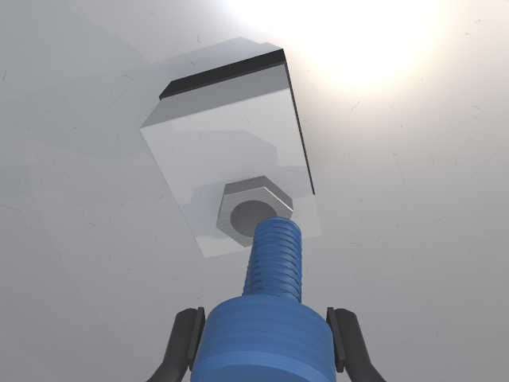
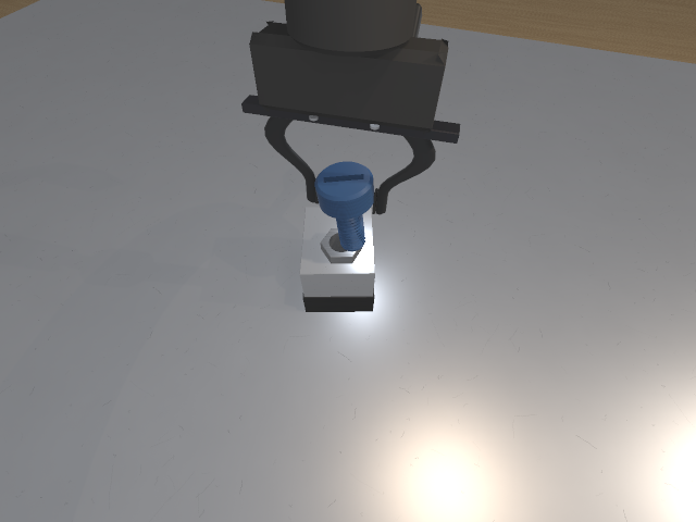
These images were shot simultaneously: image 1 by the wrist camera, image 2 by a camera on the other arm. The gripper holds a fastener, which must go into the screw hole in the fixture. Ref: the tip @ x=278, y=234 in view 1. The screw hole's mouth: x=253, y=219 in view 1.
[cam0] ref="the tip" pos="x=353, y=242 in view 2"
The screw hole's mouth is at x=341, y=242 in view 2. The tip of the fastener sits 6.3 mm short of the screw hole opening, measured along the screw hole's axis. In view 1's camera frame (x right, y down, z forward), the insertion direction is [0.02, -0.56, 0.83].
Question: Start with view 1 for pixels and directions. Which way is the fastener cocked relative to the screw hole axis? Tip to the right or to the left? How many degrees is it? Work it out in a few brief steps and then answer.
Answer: Tip at x=278, y=234
50 mm back along its center line: x=266, y=348
If it were straight, that would be at x=285, y=350
The difference has a component of 18.6 px to the left
At about 3.48 px/mm, that's 18.6 / 3.48 = 5.3 mm
Its tail end leans asin(5.3 / 50) = 6° that way, so its tip points to the right
Answer: Right, 6°

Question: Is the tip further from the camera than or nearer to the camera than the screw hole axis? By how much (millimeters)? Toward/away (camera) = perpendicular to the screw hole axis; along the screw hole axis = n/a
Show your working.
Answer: View 1: tip at x=278, y=234, screw hole at x=253, y=219
View 2: tip at x=353, y=242, screw hole at x=341, y=242
Let g be the gap along the axis, d the offset away from view 1's camera, and s the offset to the right in view 1
s ≈ 10.1 mm
In view 1 it looks 5.7 mm out along the axis: 0.63 g + 0.78 d - 0.04 s = 5.7
In view 2 it looks -0.4 mm out along the axis: 0.62 g - 0.76 d - 0.21 s = -0.4
Solving: g = 6.2 mm, d = 2.8 mm
Answer: Further, 2.8 mm
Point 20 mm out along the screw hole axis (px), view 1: x=252, y=253
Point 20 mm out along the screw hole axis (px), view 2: x=341, y=225
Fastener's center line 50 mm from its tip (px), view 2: x=345, y=194
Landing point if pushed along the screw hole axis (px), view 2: x=352, y=247
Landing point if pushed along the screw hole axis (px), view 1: x=277, y=224
